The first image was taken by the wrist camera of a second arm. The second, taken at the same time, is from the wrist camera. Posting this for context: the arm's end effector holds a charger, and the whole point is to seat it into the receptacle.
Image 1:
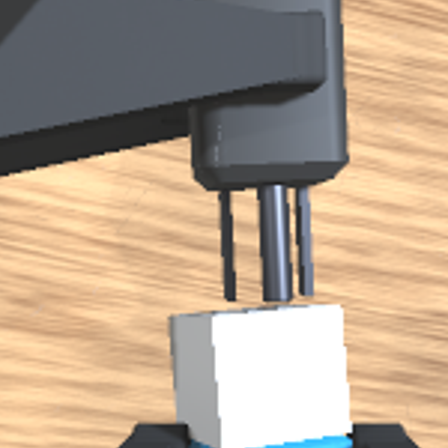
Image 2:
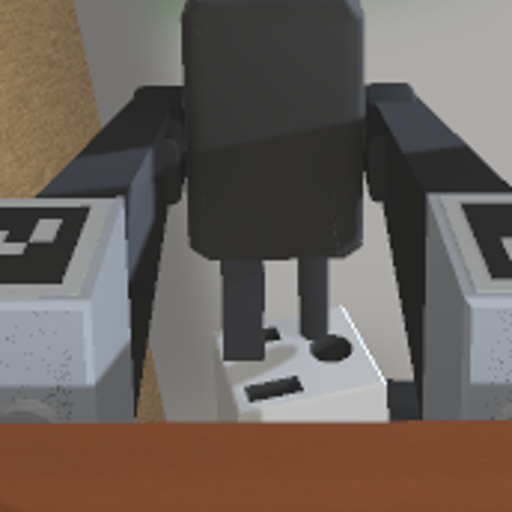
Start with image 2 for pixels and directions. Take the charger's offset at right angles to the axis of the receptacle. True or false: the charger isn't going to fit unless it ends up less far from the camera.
True

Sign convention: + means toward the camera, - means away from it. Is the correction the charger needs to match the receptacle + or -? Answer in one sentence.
The correction is +.

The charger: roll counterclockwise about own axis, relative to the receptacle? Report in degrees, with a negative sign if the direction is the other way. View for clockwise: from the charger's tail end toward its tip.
-14

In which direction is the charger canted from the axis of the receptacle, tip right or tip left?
Left

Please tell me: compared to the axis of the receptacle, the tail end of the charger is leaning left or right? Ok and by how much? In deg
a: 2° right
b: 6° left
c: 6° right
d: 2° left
a

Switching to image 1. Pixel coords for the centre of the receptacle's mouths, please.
(250, 309)

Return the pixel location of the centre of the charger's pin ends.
(273, 300)

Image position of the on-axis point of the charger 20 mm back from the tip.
(266, 174)

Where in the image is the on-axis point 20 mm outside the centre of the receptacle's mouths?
(239, 181)

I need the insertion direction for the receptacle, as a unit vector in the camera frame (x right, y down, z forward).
[0.08, 1.00, 0.02]

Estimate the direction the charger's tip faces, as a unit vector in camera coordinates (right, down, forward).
[0.05, 1.00, 0.06]

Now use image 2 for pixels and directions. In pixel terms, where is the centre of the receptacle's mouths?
(294, 355)

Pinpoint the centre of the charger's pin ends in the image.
(277, 334)

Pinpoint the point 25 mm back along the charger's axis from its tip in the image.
(275, 190)

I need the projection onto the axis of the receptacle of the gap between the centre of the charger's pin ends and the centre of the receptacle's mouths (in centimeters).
0.11 cm

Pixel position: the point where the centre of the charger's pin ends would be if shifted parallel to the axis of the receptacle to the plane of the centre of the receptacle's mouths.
(277, 339)

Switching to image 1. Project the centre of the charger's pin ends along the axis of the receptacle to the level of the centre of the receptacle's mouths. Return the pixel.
(273, 307)

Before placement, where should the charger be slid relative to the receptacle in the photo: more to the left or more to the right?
It should be slid more to the left.
